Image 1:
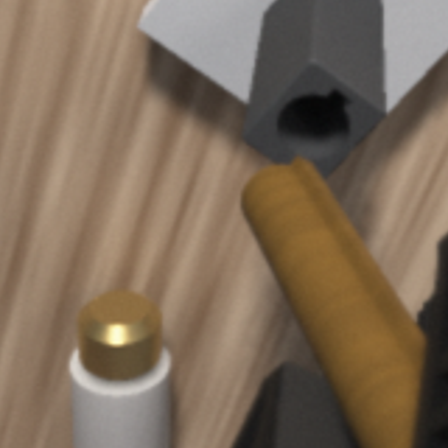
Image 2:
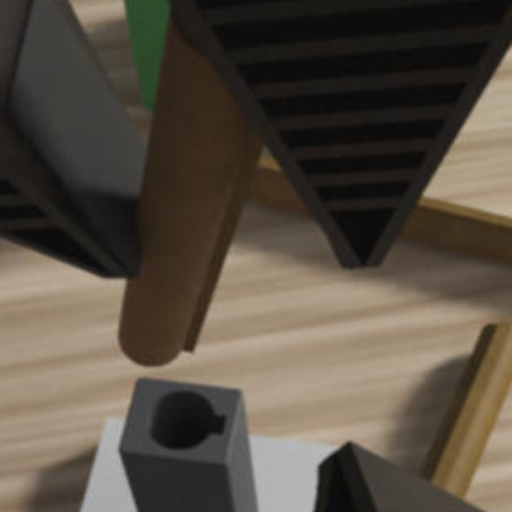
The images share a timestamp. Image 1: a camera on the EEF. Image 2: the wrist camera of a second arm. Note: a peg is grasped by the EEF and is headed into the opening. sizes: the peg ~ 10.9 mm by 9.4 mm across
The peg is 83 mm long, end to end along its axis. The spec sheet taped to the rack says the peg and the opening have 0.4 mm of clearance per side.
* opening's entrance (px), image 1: (313,126)
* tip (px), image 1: (276,197)
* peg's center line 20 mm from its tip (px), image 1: (322,279)
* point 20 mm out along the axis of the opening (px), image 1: (307,204)
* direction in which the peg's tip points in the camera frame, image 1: [-0.35, -0.46, 0.82]
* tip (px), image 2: (151,335)
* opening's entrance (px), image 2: (181,420)
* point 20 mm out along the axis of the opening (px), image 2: (165,347)
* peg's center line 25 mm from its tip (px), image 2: (166,270)
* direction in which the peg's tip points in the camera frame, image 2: [-0.21, 0.30, 0.93]
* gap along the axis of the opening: 18 mm
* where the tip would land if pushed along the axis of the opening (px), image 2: (166,400)
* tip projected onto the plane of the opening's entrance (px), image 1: (284,129)

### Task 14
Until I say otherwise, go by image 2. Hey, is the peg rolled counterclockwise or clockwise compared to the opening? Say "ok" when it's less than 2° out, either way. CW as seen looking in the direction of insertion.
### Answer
ok

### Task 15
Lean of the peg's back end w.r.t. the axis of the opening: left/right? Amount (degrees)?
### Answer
8° right

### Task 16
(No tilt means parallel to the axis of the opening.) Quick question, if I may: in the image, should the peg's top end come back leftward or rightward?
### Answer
It should come back 8° leftward.

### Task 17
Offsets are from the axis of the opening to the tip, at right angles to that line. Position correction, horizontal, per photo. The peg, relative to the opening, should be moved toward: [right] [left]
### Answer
Right

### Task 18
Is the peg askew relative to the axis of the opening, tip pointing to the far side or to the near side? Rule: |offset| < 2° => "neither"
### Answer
far side

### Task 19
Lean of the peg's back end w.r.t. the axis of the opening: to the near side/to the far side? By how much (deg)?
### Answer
17° to the near side

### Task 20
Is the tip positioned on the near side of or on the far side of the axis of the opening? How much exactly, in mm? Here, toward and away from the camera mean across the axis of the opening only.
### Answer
4 mm to the far side
